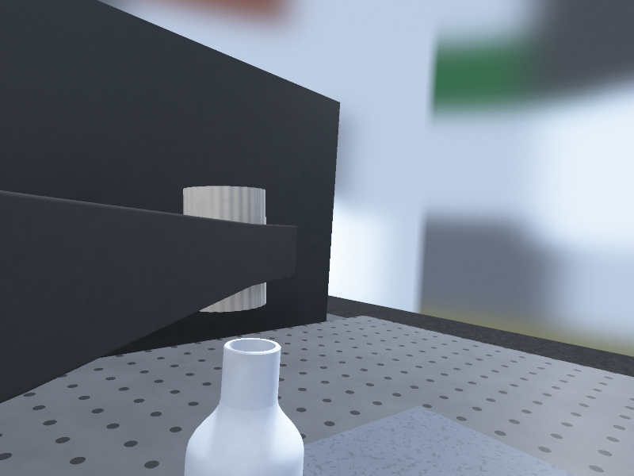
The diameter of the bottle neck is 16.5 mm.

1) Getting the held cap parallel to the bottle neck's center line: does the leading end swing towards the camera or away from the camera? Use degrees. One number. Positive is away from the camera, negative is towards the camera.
-1

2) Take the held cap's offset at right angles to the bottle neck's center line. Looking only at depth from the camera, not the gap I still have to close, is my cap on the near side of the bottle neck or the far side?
It's on the near side.

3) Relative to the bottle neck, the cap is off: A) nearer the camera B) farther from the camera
A

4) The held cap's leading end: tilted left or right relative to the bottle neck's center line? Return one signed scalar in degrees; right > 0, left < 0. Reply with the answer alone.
4

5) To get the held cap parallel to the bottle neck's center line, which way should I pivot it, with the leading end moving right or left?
Left
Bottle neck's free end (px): (252, 345)
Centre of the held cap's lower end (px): (226, 303)
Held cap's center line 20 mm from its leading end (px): (225, 230)
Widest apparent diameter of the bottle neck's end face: 57 px
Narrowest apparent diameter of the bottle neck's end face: 16 px
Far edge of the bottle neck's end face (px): (252, 337)
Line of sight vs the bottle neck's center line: 75 degrees
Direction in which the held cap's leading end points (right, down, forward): [0.00, 1.00, 0.03]
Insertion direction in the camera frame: [-0.06, 1.00, 0.01]

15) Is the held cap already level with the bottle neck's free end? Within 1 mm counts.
No
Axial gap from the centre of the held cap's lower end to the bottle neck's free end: 0.013 m
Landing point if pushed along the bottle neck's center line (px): (223, 350)
